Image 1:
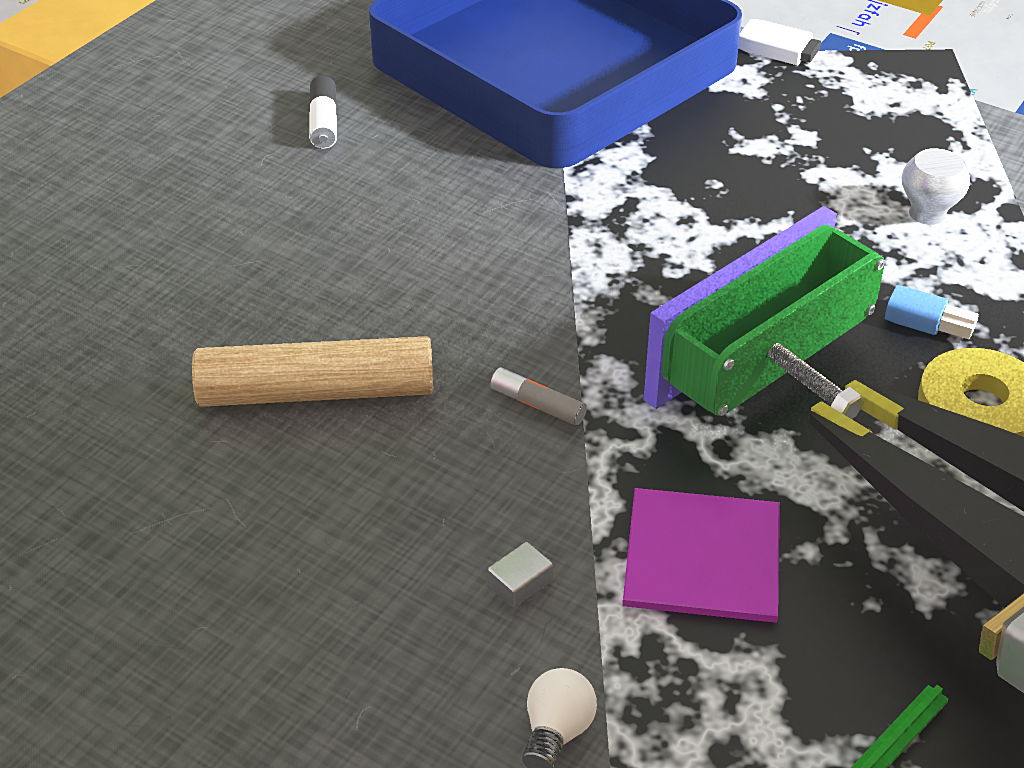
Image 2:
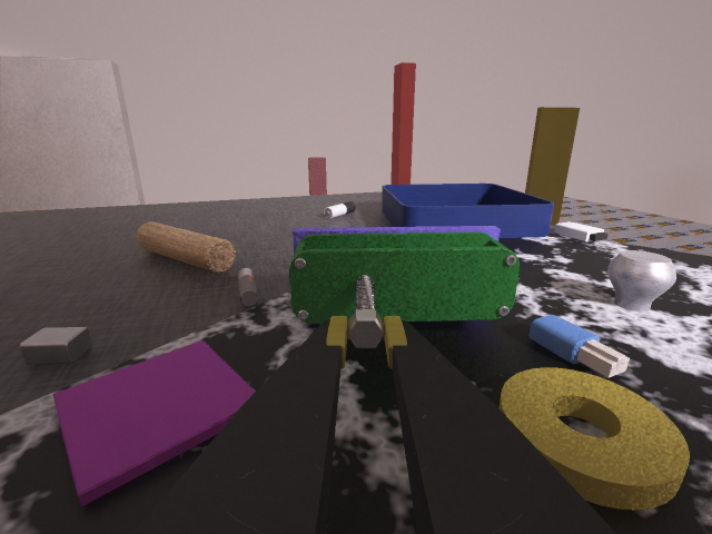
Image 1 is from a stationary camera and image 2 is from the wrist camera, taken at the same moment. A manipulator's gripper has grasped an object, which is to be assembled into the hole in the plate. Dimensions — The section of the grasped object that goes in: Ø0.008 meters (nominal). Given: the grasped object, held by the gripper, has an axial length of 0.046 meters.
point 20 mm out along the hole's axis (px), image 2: (367, 306)
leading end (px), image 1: (773, 350)
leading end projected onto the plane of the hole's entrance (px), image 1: (773, 349)
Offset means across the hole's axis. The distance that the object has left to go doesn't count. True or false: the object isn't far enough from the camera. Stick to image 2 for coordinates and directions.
True
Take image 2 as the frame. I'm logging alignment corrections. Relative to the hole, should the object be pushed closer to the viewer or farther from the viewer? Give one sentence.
It should be pushed farther from the viewer.
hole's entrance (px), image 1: (772, 354)
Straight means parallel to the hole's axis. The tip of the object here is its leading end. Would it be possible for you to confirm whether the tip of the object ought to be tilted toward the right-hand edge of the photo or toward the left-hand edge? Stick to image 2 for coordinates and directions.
It ought to be tilted toward the left-hand edge.
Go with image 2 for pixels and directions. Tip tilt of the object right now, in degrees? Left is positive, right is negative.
-3.0°
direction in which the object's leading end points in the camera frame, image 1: [-0.63, -0.56, 0.55]
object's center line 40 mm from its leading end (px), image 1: (843, 402)
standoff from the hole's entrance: 0.4 mm
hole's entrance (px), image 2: (364, 288)
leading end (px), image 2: (364, 282)
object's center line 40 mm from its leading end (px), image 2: (365, 326)
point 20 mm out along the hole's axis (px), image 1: (808, 378)
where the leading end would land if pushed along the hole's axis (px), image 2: (364, 282)
